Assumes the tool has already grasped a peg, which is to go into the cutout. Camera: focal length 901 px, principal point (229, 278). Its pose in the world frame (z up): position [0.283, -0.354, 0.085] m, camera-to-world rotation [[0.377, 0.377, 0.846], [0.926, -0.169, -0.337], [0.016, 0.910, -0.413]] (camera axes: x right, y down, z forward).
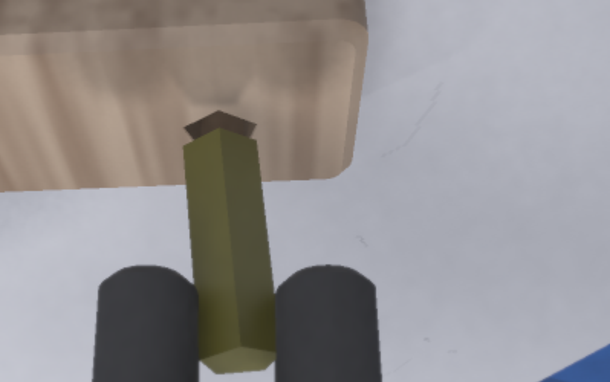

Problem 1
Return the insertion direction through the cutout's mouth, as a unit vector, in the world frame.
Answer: [0.00, 0.00, -1.00]
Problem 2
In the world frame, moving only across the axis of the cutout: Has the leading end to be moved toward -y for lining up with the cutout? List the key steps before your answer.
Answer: Move to the right ≈ 0.2 mm, along [0.38, 0.93, 0.00]
Move further from the camera ≈ 8.0 mm, along [0.93, -0.38, 0.00]
y: 0.2 × 0.93 + 8.0 × -0.38 = -2.9 mm
So: yes
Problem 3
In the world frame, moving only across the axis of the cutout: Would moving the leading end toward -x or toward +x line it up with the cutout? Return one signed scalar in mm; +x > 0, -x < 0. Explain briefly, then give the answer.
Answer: Move to the right ≈ 0.2 mm, along [0.38, 0.93, 0.00]
Move further from the camera ≈ 8.0 mm, along [0.93, -0.38, 0.00]
x: 0.2 × 0.38 + 8.0 × 0.93 = 7.5 mm
So: 7.5
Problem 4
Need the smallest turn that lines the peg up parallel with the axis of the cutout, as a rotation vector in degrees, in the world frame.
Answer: [4, -1, 0]
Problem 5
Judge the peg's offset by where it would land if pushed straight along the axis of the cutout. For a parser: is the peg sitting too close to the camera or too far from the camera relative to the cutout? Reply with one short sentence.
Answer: It is too close to the camera.
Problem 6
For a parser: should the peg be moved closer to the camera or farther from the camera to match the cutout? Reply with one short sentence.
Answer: It should be moved farther from the camera.
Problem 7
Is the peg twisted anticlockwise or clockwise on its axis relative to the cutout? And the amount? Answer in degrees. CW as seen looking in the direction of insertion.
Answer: clockwise, 3°
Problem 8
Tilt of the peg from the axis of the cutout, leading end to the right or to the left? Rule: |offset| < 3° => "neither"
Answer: left
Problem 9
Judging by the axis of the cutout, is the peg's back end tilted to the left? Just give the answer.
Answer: no
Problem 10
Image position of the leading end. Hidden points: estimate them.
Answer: (220, 149)
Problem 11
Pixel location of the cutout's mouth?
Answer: (221, 133)
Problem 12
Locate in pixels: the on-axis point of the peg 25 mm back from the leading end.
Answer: (237, 327)
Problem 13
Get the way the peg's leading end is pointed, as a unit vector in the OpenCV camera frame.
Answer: [-0.09, -0.91, 0.41]
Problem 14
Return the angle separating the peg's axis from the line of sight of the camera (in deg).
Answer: 57°
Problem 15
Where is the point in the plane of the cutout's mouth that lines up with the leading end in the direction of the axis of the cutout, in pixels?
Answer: (219, 99)
